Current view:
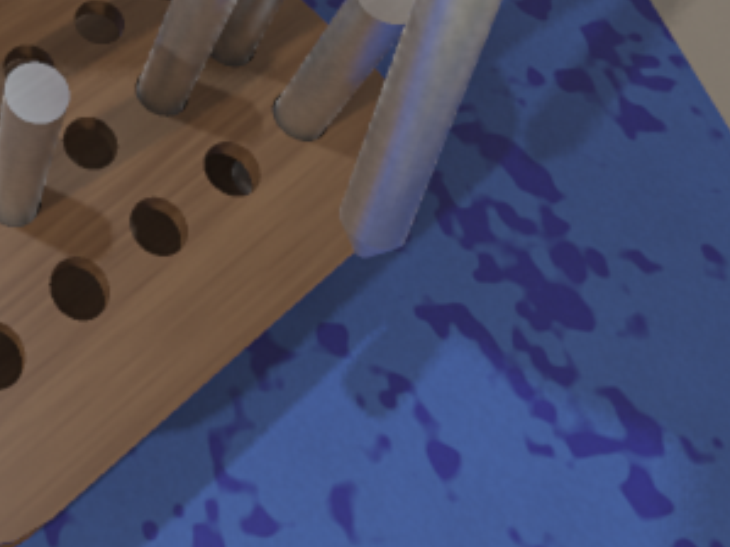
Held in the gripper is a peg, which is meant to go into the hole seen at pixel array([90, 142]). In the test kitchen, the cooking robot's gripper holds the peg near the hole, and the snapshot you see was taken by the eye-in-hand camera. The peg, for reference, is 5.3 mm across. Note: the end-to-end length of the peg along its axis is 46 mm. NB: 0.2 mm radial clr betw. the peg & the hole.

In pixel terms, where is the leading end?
(361, 251)
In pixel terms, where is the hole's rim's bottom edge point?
(93, 170)
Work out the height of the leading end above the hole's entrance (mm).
12 mm
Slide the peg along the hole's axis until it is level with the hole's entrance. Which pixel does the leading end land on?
(318, 288)
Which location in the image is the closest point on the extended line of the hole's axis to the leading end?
(107, 95)
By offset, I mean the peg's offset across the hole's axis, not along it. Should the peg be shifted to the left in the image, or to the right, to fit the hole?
It should be shifted to the left.
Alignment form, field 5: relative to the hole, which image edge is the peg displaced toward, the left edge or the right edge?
Right edge
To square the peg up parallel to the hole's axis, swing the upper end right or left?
left
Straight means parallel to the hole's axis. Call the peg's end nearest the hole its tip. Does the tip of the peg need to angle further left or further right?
Further right
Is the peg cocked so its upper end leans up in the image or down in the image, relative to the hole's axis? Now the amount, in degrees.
up, 25.7 degrees
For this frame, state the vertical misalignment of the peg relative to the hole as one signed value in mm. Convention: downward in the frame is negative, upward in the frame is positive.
-14 mm
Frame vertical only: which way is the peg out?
Toward the bottom
